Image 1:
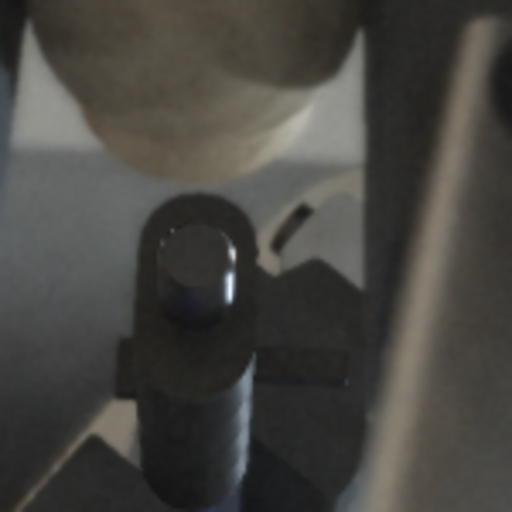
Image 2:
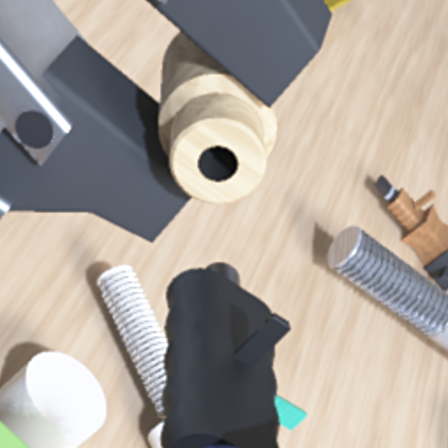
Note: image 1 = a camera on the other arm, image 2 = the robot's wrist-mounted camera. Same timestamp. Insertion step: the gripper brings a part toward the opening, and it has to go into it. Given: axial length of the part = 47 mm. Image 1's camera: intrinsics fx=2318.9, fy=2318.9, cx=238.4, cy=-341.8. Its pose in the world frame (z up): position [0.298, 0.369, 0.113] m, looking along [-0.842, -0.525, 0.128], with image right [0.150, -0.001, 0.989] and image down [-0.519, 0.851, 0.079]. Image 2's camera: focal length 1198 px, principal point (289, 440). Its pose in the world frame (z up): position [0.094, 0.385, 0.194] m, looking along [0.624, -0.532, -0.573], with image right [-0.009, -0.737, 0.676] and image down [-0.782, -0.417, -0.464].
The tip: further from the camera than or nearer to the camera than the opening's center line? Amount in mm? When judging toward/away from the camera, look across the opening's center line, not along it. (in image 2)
nearer, 0.1 mm
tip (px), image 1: (196, 255)
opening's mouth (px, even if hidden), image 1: (195, 70)
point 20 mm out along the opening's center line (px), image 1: (194, 241)
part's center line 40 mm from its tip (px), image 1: (194, 481)
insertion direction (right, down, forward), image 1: [0.02, -0.58, -0.81]
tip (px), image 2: (219, 275)
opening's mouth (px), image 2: (218, 164)
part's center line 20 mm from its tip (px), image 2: (221, 409)
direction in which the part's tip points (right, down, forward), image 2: [-0.05, -0.68, 0.73]
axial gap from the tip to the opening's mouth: 21.7 mm
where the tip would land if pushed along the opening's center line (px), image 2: (218, 163)
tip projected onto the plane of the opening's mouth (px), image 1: (197, 70)
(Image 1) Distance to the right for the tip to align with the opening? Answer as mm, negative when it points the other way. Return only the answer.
-0.1
